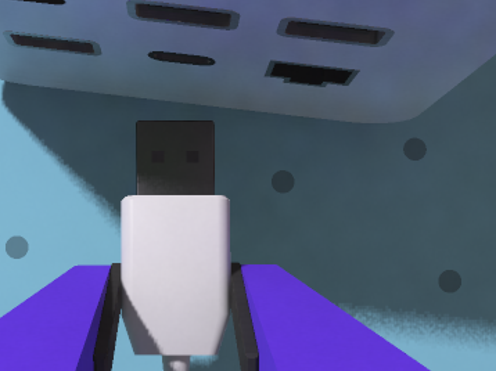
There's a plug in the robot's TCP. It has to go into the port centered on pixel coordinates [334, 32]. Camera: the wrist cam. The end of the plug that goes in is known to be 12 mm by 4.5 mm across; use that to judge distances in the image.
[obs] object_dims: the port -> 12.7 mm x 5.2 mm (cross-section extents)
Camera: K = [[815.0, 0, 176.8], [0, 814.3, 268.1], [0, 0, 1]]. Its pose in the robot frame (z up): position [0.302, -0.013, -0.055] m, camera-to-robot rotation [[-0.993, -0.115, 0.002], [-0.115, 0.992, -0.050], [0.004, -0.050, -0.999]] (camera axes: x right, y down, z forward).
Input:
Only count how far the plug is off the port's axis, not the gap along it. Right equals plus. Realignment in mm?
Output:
21.1 mm
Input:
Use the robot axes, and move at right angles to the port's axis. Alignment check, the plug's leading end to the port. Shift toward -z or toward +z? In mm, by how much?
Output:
+z, 19.4 mm
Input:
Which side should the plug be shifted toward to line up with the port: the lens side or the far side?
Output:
the lens side
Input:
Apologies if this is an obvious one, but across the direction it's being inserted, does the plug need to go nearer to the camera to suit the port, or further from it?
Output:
nearer
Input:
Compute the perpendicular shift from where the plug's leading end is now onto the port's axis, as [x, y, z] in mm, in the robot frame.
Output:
[-20.0, 0.0, 19.4]
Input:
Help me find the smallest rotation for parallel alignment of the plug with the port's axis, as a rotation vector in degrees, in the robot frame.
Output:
[-2, 0, -7]
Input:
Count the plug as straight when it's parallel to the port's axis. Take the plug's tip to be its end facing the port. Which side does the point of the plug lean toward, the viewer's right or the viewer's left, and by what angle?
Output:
The viewer's left, 7°
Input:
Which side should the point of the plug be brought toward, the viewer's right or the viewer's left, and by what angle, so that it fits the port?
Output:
The viewer's right, 7°
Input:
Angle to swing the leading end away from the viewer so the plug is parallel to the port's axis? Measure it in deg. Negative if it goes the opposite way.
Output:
-1
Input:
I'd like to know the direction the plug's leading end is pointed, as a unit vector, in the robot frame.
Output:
[0.12, -0.99, -0.03]
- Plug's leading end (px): [175, 123]
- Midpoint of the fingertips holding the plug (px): [175, 275]
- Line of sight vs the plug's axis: 75°
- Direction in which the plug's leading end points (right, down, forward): [0.00, -1.00, 0.08]
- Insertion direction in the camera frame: [0.11, -0.99, 0.05]
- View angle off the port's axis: 70°
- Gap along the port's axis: 10.1 mm
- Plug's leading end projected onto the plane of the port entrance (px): [182, 60]
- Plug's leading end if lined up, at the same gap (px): [326, 107]
